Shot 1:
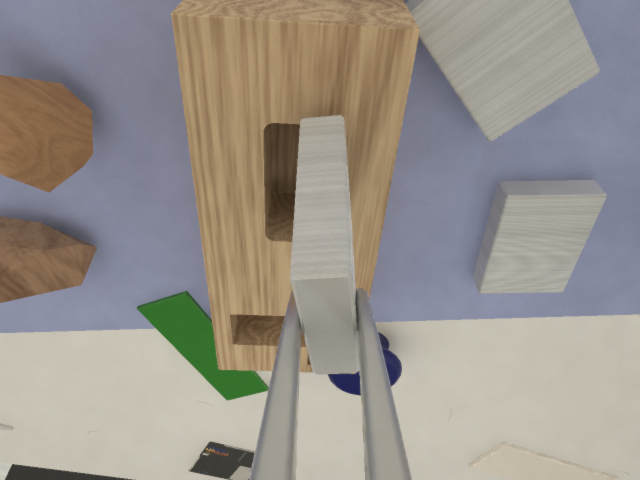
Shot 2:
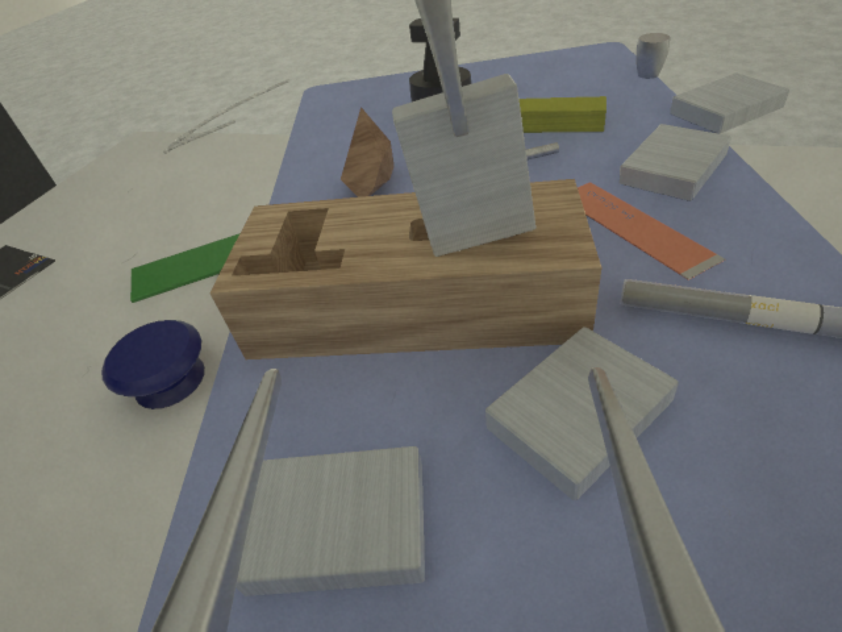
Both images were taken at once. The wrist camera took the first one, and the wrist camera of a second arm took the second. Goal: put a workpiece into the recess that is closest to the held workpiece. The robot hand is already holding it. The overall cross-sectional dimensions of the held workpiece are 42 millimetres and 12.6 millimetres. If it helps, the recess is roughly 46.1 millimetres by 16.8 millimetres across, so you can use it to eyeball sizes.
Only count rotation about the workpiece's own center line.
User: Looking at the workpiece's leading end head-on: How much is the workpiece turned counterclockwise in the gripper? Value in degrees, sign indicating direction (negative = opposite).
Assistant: -5
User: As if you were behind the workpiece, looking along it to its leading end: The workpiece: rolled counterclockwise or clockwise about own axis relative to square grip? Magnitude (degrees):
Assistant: 5° counterclockwise
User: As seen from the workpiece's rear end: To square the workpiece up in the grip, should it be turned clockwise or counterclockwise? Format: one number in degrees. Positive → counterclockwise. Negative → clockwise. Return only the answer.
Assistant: -5
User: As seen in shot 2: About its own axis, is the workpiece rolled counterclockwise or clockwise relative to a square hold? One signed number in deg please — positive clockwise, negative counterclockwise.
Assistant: -5
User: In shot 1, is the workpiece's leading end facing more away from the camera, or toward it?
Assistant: away
